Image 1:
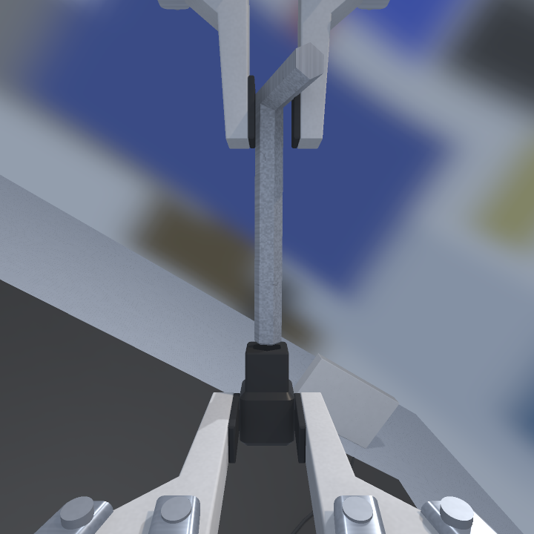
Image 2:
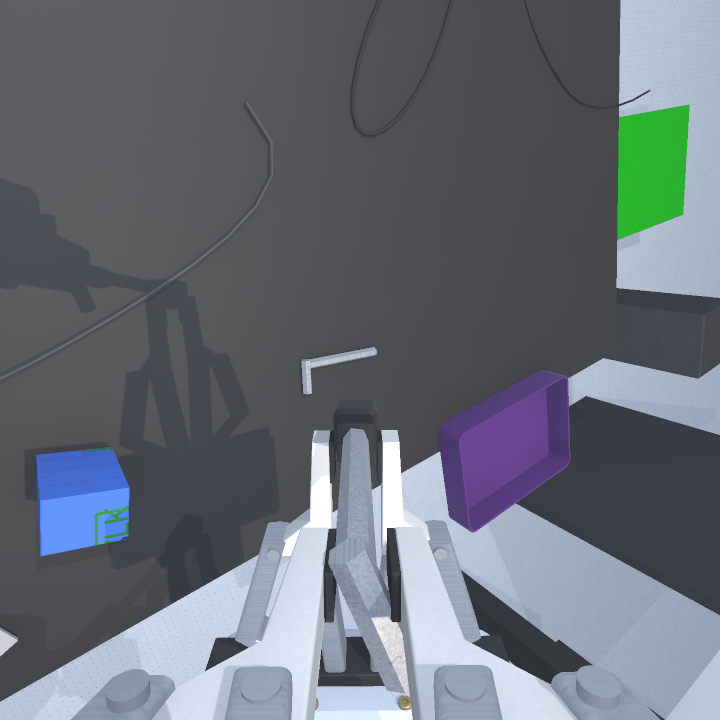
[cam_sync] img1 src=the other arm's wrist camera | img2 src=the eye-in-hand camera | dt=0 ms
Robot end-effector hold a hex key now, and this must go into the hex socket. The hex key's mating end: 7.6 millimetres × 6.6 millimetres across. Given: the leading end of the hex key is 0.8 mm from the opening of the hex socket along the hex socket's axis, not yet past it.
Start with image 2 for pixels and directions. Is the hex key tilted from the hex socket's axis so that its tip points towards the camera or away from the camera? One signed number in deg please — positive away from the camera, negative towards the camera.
-1

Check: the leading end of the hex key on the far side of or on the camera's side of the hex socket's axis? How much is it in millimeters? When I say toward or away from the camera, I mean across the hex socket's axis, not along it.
1.8 mm to the camera's side

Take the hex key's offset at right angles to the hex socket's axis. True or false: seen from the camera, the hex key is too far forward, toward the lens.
True

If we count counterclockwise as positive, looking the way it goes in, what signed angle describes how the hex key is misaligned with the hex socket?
22°
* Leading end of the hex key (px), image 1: (267, 342)
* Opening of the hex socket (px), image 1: (266, 346)
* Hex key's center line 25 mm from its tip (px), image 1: (268, 251)
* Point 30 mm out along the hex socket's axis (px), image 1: (266, 235)
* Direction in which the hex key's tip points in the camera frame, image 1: [-0.01, 1.00, 0.05]
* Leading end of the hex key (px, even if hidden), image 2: (355, 438)
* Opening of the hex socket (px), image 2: (355, 443)
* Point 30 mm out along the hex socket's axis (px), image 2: (354, 485)
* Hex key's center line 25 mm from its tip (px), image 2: (355, 473)
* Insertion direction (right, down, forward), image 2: [0.00, -0.18, 0.98]
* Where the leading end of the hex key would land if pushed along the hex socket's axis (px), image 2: (355, 437)
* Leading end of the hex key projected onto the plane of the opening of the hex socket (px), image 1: (267, 345)

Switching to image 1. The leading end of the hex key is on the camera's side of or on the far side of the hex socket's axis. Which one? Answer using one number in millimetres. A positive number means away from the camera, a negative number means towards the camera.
1.8

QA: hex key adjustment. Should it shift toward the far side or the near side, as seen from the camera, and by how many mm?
Near side, 1.8 mm
